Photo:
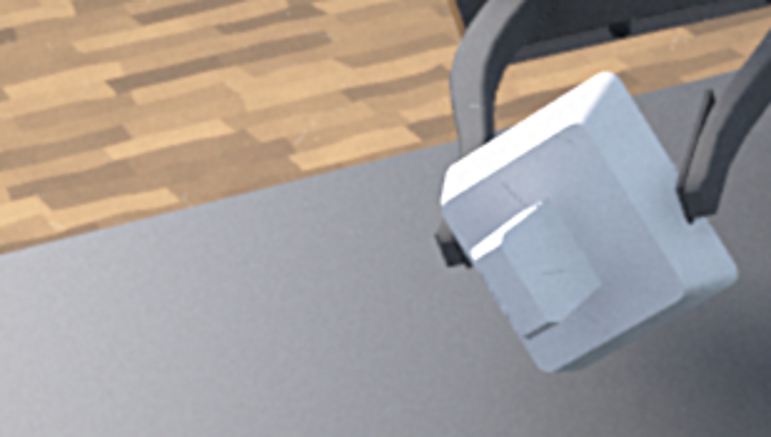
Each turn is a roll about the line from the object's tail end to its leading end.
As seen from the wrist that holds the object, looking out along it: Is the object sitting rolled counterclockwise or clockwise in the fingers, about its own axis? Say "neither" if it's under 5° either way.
Clockwise
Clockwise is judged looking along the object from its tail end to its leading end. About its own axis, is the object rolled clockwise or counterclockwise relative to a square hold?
Clockwise
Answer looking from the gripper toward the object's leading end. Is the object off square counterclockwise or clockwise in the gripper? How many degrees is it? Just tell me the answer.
Clockwise, 19°
